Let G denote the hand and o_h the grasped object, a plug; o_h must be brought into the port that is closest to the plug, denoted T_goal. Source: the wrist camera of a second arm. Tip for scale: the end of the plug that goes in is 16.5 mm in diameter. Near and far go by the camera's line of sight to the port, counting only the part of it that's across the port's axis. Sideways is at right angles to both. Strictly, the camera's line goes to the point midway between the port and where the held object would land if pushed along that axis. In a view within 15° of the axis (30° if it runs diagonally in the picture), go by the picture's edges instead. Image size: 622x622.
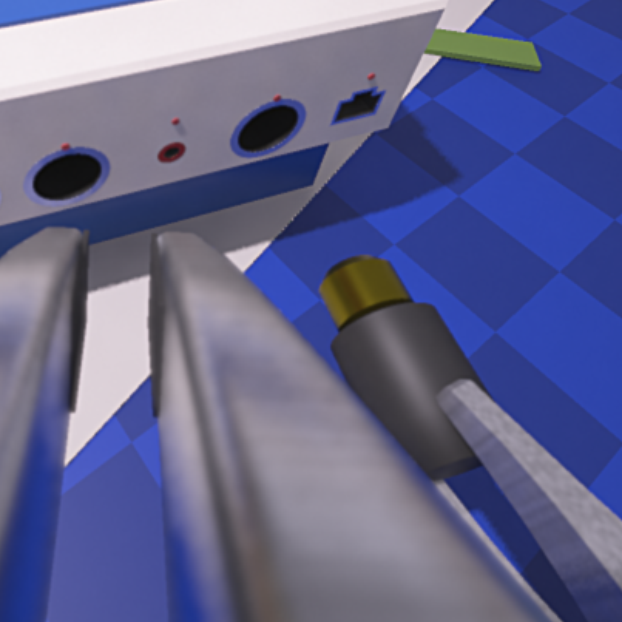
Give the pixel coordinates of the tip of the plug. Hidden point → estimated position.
[349, 269]

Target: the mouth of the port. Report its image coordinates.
[268, 129]

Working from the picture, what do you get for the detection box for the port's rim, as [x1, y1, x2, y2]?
[237, 105, 298, 152]

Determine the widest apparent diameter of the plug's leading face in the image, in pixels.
54

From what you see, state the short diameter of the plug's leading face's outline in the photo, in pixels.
22

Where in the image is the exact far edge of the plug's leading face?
[355, 278]

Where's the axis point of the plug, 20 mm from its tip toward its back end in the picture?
[398, 359]

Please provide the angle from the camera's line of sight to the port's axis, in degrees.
57

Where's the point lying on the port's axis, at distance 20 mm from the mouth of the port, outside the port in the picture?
[309, 189]

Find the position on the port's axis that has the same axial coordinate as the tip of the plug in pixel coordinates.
[355, 257]

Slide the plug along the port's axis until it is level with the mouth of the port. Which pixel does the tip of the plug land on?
[265, 142]

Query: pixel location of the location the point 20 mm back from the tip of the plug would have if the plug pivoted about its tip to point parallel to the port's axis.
[408, 357]

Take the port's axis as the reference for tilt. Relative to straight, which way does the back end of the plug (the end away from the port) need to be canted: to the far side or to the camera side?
Far side

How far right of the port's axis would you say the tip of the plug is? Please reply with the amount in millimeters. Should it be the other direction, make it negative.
-2.5

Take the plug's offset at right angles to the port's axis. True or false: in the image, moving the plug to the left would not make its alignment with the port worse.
False

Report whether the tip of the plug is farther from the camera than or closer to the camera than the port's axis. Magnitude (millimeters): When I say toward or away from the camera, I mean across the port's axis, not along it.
4.4 mm farther

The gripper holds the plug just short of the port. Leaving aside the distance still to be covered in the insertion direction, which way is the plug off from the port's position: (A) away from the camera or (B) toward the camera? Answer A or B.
A

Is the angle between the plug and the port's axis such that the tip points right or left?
right

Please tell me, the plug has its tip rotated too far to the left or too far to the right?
Too far to the right.
